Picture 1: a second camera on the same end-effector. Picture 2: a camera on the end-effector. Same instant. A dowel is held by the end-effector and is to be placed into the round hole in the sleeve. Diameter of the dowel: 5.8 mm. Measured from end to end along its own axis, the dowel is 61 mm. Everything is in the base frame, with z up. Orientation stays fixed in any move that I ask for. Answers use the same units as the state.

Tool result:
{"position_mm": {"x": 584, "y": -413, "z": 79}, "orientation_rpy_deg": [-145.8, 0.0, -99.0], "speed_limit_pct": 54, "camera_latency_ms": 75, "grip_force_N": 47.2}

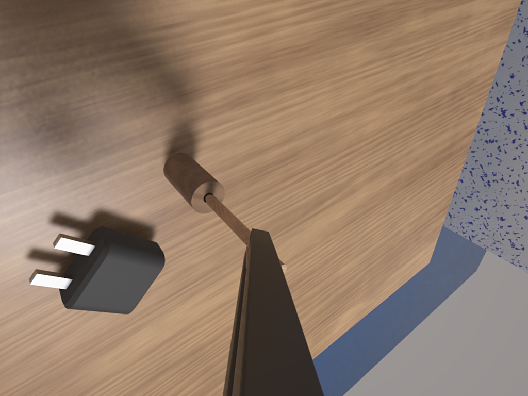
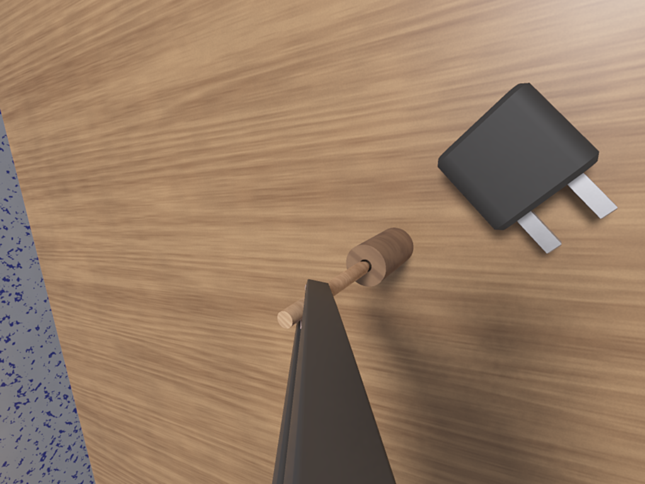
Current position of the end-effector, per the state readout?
{"x": 584, "y": -413, "z": 79}

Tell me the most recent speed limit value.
54%

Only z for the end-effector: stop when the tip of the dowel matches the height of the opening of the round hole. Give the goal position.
{"x": 584, "y": -413, "z": 79}
